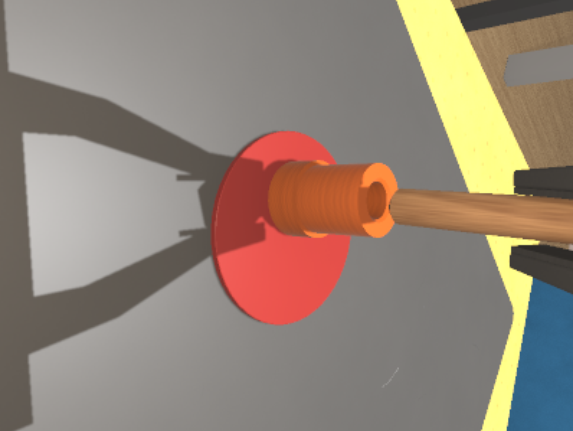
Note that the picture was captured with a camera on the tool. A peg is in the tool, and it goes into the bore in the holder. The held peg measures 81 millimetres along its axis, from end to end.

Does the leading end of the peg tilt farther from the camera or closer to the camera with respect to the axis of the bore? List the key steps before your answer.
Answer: Leading end at (396,206)
50 mm back along its center line: (536,218)
If it were straight, that would be at (540,210)
The difference has a component of 3.2 px closer to the camera
At about 0.97 px/mm, that's 3.2 / 0.97 = 3.3 mm
Its back end leans asin(3.3 / 50) = 4° that way, so its leading end points farther from the camera
Answer: farther

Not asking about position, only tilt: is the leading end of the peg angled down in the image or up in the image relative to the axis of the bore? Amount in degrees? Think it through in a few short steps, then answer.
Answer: Leading end at (396,206)
50 mm back along its center line: (536,218)
If it were straight, that would be at (540,210)
The difference has a component of 8.1 px down in the image
At about 3.39 px/mm, that's 8.1 / 3.39 = 2.4 mm
Its back end leans asin(2.4 / 50) = 3° that way, so its leading end points up in the image
Answer: 3 deg up

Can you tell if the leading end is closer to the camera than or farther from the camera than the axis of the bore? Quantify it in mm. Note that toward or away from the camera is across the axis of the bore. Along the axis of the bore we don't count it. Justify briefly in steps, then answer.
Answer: Leading end at (396,206), bore at (379,200)
Gap along the axis ≈ 8.6 mm
Pushed straight in, it lands at (376,205)
Its miss has a component of 2.8 px closer to the camera
Scale that way ≈ 1.49 px/mm
Offset = 2.8 / 1.49 = 1.9 mm
Answer: 1.9 mm closer

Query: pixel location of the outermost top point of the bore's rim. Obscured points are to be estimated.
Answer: (379,181)

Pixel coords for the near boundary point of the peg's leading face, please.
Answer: (388,205)

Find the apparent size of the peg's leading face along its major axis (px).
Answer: 25

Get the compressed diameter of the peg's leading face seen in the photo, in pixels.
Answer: 14

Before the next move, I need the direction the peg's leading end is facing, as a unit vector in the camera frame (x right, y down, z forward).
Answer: [-0.76, -0.07, 0.65]

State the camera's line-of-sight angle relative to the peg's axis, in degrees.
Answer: 55

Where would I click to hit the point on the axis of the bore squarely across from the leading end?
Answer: (399,200)
